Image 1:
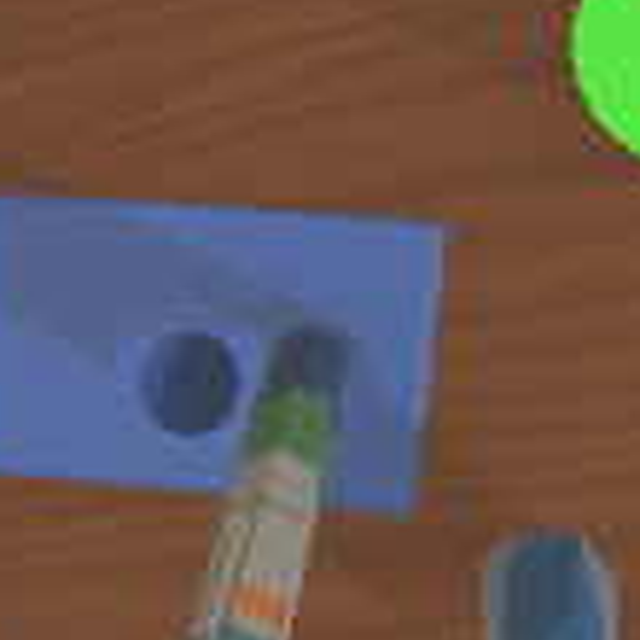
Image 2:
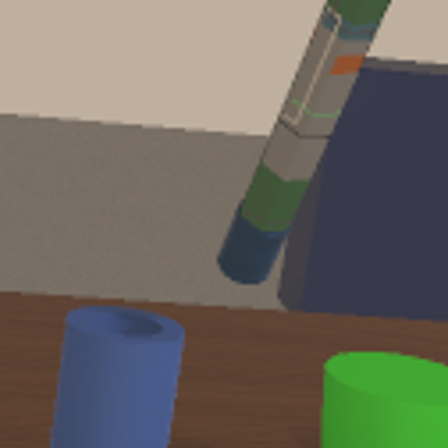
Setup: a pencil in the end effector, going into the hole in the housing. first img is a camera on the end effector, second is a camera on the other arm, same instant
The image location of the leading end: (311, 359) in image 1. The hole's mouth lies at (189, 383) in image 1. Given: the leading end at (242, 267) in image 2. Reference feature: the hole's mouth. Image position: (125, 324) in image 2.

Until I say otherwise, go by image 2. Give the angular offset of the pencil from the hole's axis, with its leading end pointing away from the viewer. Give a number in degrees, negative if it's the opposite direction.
31
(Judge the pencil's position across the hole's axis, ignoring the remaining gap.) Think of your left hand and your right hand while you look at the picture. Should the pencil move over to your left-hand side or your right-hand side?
It should move over to the left-hand side.
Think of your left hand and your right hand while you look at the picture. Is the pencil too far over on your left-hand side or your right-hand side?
It's too far over on the right-hand side.
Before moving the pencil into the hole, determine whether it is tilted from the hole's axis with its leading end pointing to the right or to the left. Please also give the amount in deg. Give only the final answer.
left, 9°
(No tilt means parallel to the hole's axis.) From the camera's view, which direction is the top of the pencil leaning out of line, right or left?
Right
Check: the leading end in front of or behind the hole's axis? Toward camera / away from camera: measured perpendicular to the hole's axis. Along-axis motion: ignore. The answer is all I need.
behind
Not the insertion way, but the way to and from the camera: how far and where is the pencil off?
4 mm too far from the camera
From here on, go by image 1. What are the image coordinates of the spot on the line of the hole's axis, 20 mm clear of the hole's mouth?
(131, 383)
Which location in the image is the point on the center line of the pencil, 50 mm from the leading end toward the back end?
(246, 609)
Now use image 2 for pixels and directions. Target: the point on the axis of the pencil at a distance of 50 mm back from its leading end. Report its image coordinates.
(331, 63)
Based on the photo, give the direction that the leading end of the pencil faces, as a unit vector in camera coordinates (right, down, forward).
[-0.19, 0.62, 0.76]
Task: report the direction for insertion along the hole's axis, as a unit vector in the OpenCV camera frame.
[-0.11, 0.94, 0.32]
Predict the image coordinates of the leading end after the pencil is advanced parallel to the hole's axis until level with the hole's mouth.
(232, 332)
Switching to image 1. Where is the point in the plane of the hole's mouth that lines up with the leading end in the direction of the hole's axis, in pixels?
(339, 361)
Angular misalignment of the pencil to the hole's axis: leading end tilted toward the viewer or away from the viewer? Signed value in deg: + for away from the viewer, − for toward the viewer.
9
